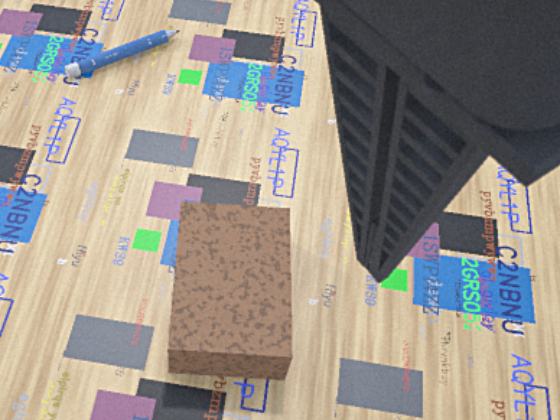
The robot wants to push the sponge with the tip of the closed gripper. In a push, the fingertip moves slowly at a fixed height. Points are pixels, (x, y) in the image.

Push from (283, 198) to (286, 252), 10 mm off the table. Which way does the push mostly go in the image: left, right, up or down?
down

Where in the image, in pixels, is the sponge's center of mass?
(231, 287)

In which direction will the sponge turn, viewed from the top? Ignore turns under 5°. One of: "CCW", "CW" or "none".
CW
